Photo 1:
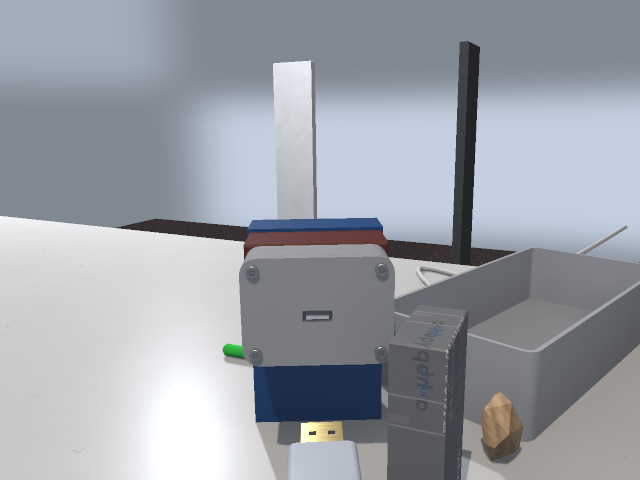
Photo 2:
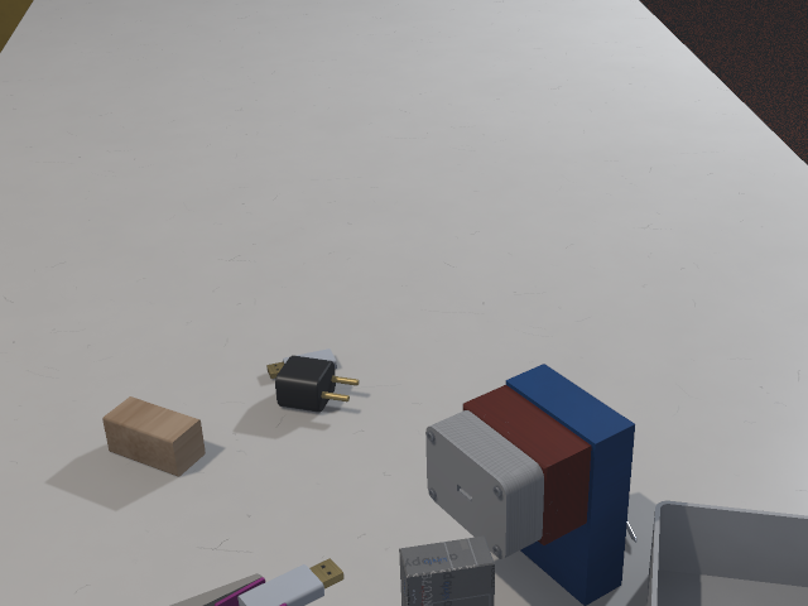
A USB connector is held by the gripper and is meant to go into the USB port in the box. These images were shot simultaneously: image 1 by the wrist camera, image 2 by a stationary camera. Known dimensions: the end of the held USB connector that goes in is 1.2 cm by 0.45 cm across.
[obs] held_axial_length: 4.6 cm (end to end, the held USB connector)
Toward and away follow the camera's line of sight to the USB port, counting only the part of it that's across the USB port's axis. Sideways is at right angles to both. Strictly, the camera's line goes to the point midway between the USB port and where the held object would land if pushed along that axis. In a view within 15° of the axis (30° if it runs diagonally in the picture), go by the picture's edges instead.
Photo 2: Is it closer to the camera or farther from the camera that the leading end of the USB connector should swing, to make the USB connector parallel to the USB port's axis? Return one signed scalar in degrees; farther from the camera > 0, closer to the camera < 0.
0
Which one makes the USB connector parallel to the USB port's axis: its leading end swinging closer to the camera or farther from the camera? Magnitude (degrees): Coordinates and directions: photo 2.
0 deg
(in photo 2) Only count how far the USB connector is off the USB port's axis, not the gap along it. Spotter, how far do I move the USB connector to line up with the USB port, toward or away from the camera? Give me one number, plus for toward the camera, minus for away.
+5.3 mm
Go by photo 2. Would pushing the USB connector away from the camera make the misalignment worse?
Yes
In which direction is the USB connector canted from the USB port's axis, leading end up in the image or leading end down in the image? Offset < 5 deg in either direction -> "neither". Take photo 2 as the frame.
neither
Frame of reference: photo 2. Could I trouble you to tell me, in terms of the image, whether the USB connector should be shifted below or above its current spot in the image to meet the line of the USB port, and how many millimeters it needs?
Above, 5.1 mm
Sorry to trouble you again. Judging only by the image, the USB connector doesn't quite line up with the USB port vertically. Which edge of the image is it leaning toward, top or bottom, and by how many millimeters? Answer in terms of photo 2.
Bottom, 5.1 mm
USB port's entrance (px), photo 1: [317, 316]
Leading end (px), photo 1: [321, 428]
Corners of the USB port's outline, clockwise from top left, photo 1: [302, 310], [332, 310], [332, 321], [302, 322]
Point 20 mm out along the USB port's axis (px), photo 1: [318, 334]
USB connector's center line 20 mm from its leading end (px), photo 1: [323, 472]
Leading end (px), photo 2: [337, 568]
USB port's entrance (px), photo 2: [464, 494]
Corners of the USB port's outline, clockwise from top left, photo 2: [456, 483], [472, 496], [472, 504], [456, 491]
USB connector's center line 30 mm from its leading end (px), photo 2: [279, 596]
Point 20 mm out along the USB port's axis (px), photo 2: [430, 510]
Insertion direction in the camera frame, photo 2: [0.82, -0.31, 0.48]
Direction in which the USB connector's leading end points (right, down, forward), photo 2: [0.82, -0.31, 0.48]
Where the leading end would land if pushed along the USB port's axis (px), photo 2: [464, 505]
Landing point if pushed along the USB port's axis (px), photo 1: [317, 332]
